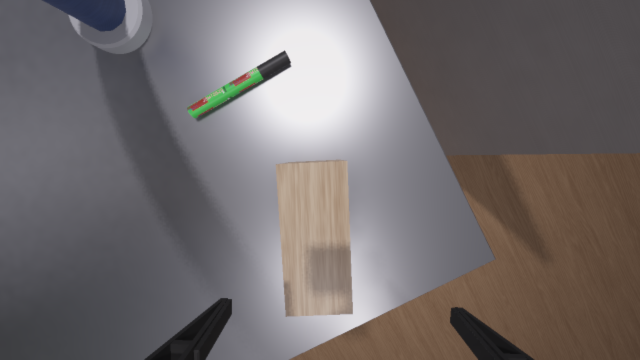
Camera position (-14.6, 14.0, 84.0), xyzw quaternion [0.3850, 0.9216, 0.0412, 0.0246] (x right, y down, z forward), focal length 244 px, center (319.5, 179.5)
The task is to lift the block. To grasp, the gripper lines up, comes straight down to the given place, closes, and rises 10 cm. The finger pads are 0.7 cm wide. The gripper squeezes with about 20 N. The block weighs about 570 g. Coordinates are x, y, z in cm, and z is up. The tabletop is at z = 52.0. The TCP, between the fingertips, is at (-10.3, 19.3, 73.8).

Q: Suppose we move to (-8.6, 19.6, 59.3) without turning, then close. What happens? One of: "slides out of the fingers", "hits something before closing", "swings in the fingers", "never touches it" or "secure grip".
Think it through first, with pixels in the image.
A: Open fingertips: (274, 234) and (367, 237)
Their height above the table: 7.3 cm
Way in: clear.
The fingers overlap it by 2.6 cm from their tips.
Width at the pads: 6.5 cm
Once gripped, the pads press on it about 5° from head-on.
Weight: about 570 g
Center of mass: (316, 226), 0.4 cm horizontally from the middle of where it's gripped
The pads can hold that.
Answer: secure grip

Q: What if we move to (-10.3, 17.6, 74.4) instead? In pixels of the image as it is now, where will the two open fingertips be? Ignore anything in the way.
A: (197, 286) and (428, 295)

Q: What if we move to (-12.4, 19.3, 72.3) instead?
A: (271, 259) and (464, 266)

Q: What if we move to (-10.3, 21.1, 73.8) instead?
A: (261, 332) and (476, 341)

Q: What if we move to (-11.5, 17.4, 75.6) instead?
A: (197, 278) and (461, 288)

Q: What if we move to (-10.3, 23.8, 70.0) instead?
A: (309, 317) and (468, 323)

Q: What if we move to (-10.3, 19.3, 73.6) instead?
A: (234, 303) and (447, 311)

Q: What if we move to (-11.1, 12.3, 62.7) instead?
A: (226, 170) and (336, 173)

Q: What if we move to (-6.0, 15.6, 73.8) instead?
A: (107, 315) and (320, 323)
